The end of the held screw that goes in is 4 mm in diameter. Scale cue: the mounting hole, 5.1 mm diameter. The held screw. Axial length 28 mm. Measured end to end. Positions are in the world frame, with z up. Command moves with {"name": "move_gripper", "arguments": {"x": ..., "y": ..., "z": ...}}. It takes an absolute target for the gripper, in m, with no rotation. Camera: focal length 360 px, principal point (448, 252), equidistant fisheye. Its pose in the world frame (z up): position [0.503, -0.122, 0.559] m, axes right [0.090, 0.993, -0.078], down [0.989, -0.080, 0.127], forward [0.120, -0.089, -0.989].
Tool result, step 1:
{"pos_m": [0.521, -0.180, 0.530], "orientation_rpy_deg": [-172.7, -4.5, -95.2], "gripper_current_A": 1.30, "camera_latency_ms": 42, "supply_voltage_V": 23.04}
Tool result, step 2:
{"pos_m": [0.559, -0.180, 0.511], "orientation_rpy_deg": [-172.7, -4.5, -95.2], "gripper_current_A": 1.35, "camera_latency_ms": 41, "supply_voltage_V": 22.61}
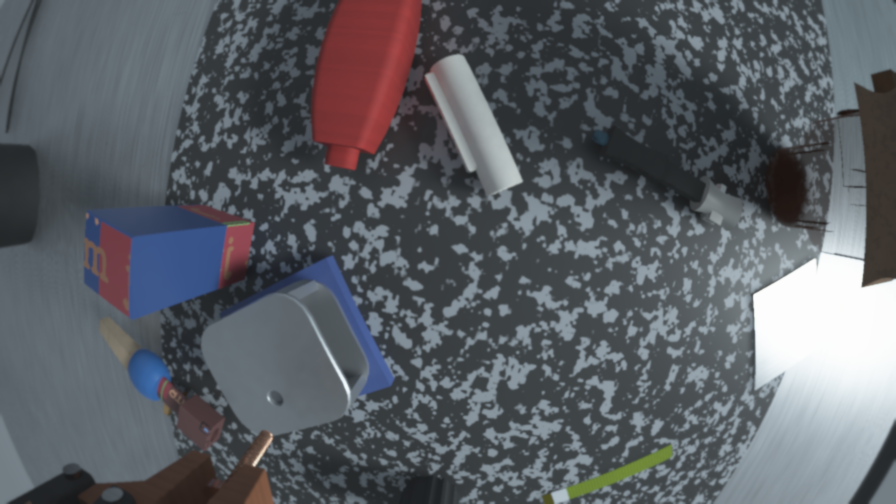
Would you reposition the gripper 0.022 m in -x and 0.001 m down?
{"name": "move_gripper", "arguments": {"x": 0.537, "y": -0.180, "z": 0.510}}
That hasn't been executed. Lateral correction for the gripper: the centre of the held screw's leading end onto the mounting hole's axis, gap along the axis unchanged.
{"name": "move_gripper", "arguments": {"x": 0.553, "y": -0.181, "z": 0.511}}
